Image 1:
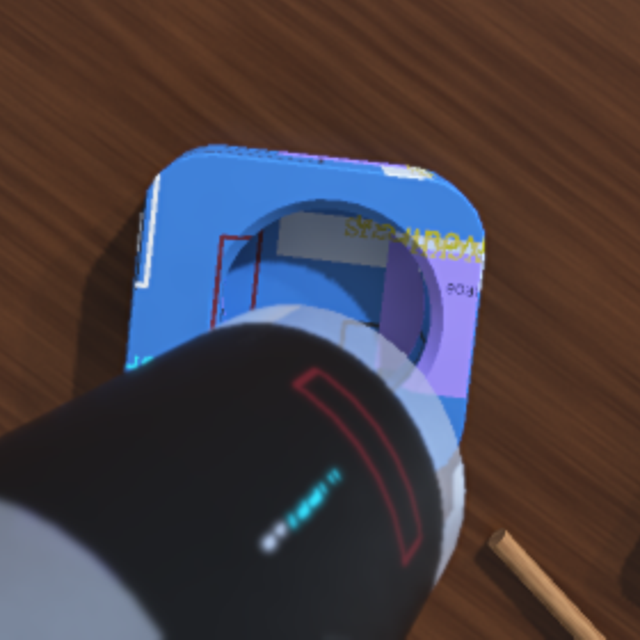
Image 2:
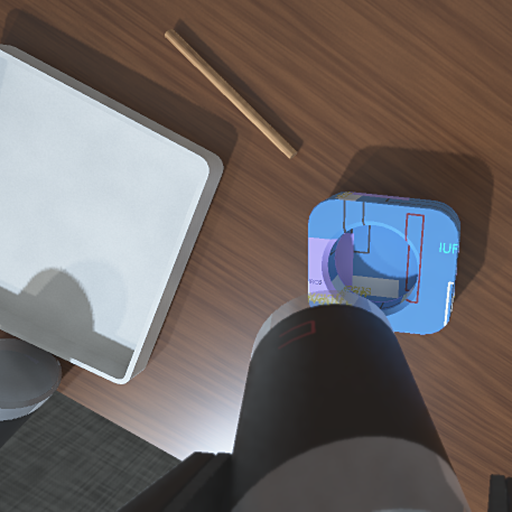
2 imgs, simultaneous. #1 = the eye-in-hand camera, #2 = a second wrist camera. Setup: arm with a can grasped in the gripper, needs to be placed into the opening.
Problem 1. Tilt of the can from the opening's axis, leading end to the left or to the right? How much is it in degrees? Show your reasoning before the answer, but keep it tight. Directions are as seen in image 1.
Leading end at (310, 459)
30 mm back along its center line: (189, 574)
If it were straight, that would be at (313, 594)
The difference has a component of 124.7 px to the left
At about 11.28 px/mm, that's 124.7 / 11.28 = 11.1 mm
Its back end leans asin(11.1 / 30) = 22° that way, so its leading end points to the right
Answer: 22° right

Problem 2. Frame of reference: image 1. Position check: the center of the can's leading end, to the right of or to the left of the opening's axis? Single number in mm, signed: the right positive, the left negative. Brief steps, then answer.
Leading end at (310, 459), opening at (324, 316)
Gap along the axis ≈ 65.1 mm
Pushed straight in, it lands at (308, 316)
Its miss has a component of 16.8 px to the left
Scale that way ≈ 5.63 px/mm
Offset = 16.8 / 5.63 = 3.0 mm
Answer: -3.0

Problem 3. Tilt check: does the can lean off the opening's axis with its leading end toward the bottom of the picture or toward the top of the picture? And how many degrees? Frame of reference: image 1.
1° down

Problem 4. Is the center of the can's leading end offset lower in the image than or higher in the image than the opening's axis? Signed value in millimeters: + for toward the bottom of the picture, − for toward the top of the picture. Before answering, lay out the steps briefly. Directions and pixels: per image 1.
Leading end at (310, 459), opening at (324, 316)
Gap along the axis ≈ 65.1 mm
Pushed straight in, it lands at (308, 316)
Its miss has a component of 0.3 px toward the bottom of the picture
Scale that way ≈ 5.56 px/mm
Offset = 0.3 / 5.56 = 0.1 mm
Answer: 0.1
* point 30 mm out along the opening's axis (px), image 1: (329, 367)
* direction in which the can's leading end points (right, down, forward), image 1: [0.41, -0.02, 0.91]
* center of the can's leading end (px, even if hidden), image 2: (326, 350)
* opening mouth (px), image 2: (371, 270)
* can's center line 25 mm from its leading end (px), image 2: (333, 405)
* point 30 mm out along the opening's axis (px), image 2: (351, 299)
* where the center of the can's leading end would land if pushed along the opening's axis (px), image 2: (378, 270)
